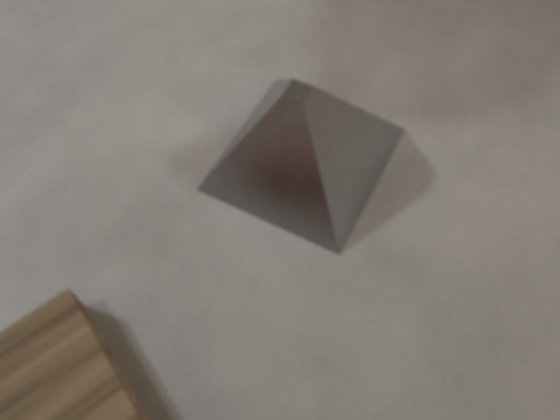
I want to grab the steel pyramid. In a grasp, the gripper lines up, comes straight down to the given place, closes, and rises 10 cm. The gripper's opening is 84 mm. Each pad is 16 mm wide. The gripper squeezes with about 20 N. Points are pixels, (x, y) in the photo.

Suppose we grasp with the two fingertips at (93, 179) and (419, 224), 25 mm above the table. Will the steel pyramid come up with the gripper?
No.
